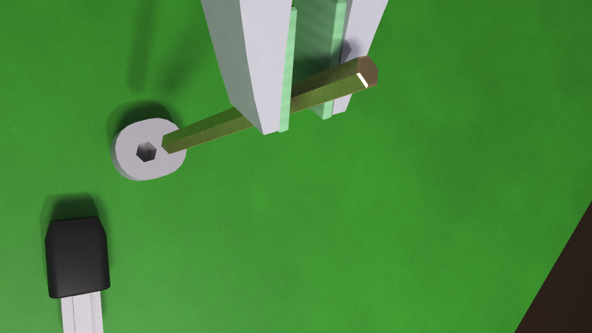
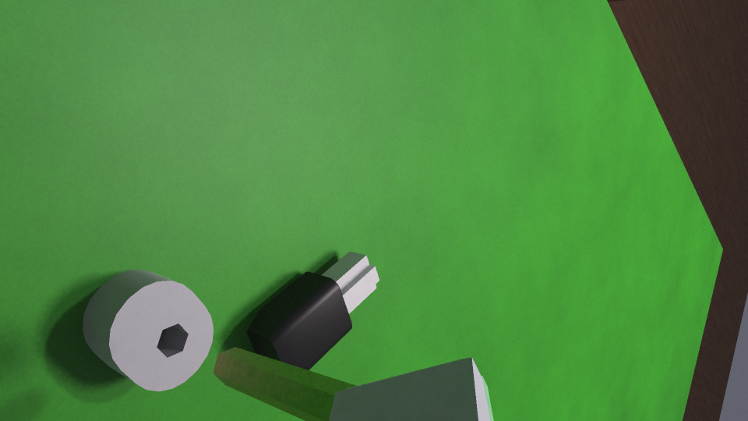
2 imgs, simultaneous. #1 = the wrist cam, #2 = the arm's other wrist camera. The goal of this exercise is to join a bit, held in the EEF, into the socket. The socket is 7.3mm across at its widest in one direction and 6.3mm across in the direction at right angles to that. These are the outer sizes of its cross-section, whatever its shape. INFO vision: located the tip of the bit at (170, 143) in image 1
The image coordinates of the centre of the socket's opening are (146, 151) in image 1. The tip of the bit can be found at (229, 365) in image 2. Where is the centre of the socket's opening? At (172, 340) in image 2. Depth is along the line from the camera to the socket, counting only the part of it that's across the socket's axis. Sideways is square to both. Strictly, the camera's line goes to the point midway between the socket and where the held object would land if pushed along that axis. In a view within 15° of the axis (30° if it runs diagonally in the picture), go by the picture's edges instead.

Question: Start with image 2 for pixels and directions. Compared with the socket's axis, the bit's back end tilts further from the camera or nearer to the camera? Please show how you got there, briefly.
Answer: If it were straight, the bit would be seen about 41° from end-on
It's seen about 27° from end-on
Its back end leans 41 - 27 = 14° nearer to the camera, so its tip points further from the camera
Answer: nearer
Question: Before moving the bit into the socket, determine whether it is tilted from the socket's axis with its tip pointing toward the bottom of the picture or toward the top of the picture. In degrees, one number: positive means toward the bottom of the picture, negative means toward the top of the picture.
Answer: 2
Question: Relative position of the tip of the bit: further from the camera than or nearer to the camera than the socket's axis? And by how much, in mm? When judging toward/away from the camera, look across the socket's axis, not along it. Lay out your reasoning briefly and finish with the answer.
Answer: Image 2: tip at (229, 365), socket at (172, 340)
Image 1: tip at (170, 143), socket at (146, 151)
Let g be the gap along the axis, d the offset away from image 2's camera, and s the offset downward in image 2
s ≈ -0.6 mm
In image 2 it looks 10.9 mm out along the axis: 0.58 g + 0.82 d = 10.9
In image 1 it looks 7.4 mm out along the axis: 0.22 g - 0.96 d - 0.18 s = 7.4
Solving: g = 22.3 mm, d = -2.5 mm
Answer: 2.5 mm nearer
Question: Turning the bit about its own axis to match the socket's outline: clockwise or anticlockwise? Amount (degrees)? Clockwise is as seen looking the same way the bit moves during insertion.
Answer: 0°
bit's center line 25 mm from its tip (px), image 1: (214, 127)
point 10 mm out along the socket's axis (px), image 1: (153, 149)
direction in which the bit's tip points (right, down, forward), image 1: [-0.67, 0.14, 0.73]
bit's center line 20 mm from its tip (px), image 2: (284, 386)
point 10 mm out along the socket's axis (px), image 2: (199, 354)
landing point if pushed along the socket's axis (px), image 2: (165, 333)
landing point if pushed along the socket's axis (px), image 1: (153, 149)
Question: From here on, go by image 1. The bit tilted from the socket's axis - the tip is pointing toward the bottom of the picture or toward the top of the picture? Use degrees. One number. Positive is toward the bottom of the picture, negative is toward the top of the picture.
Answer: 6
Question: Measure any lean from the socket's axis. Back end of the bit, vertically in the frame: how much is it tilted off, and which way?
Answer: 6°, up
